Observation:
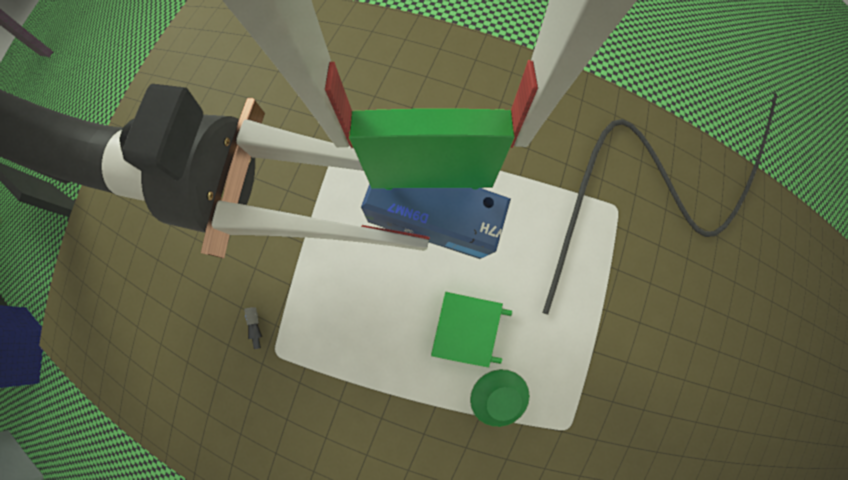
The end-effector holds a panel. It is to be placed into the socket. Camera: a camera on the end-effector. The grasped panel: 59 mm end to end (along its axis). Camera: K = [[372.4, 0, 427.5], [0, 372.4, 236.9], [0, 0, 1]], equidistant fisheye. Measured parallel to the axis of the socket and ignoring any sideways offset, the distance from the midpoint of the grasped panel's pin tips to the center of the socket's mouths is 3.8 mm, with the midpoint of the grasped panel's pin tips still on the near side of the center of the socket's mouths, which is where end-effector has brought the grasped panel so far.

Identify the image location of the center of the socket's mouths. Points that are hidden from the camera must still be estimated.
[448, 189]
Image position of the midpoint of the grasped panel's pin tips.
[432, 184]
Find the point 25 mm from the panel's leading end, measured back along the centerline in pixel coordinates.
[431, 163]
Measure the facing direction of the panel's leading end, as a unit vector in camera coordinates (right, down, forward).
[0.01, 0.22, 0.97]
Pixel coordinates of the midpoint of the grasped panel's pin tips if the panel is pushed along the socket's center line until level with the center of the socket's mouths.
[431, 187]
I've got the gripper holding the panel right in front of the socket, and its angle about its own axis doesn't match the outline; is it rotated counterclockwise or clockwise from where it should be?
It's rotated 18° counterclockwise from where it should be.
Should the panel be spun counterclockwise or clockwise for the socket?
Clockwise
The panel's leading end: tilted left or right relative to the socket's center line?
Right
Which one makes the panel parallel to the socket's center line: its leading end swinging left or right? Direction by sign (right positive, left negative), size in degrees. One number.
-6
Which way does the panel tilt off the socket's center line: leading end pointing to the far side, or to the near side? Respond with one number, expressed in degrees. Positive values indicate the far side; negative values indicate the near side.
-2
